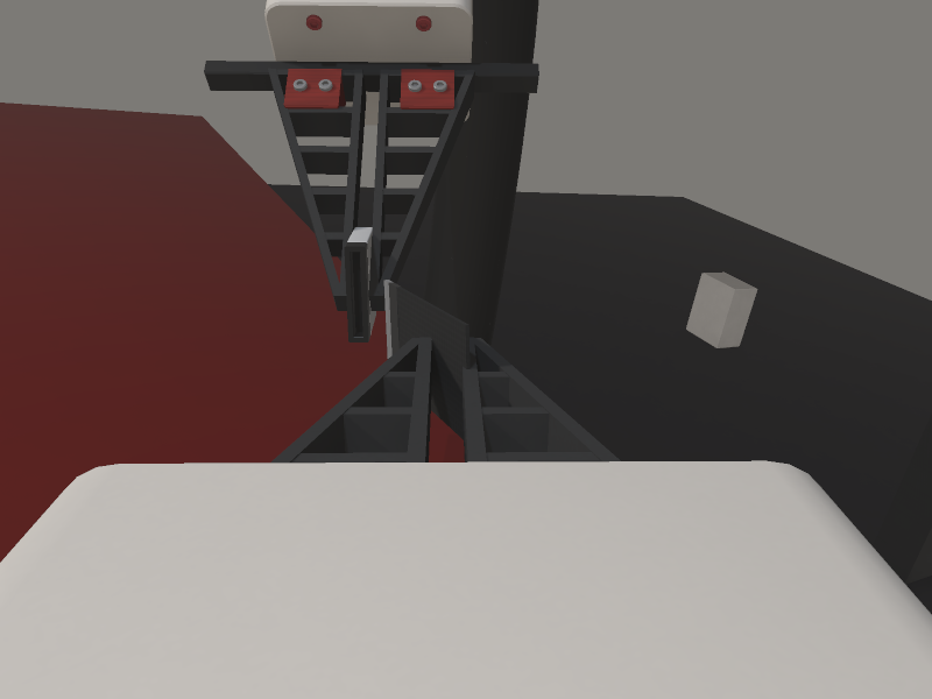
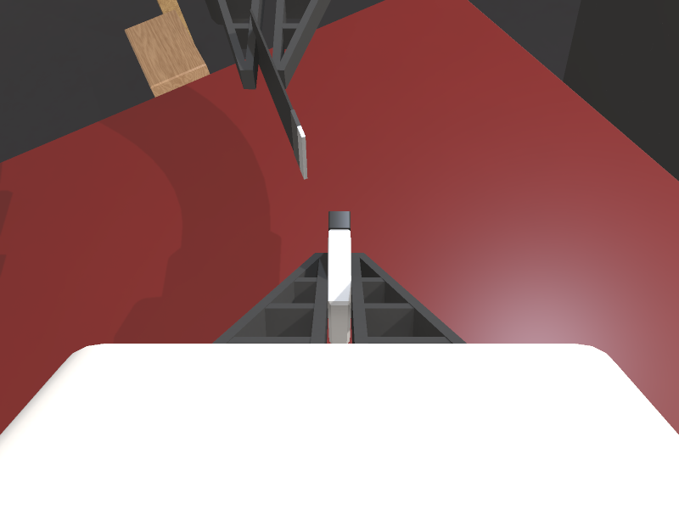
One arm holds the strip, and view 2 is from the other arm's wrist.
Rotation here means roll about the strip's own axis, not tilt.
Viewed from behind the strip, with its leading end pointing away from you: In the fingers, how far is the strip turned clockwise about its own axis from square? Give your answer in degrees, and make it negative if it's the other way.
-1.6
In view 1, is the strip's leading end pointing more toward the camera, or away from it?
Away
